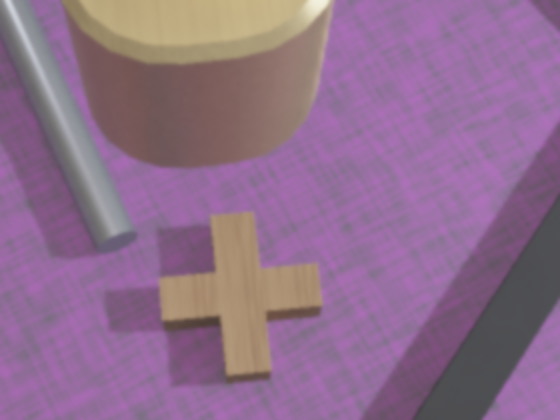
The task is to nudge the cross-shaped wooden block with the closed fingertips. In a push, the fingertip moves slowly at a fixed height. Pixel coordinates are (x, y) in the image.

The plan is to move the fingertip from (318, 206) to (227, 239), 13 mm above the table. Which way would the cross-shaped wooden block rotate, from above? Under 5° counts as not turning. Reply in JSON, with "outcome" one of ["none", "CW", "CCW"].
{"outcome": "CCW"}
